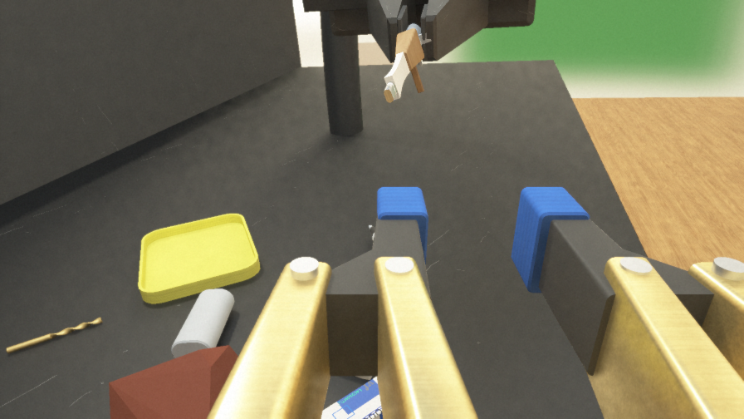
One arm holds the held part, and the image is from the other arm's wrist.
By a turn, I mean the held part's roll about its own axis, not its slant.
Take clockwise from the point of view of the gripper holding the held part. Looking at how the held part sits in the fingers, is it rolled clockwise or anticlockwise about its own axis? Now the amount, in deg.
Clockwise, 16°
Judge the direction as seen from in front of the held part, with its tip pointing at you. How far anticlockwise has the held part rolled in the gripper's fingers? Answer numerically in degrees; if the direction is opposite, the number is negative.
16
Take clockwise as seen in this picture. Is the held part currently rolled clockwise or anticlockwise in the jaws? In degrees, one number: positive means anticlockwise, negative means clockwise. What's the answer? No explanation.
16
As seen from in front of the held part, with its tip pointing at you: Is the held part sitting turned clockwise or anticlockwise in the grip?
Anticlockwise
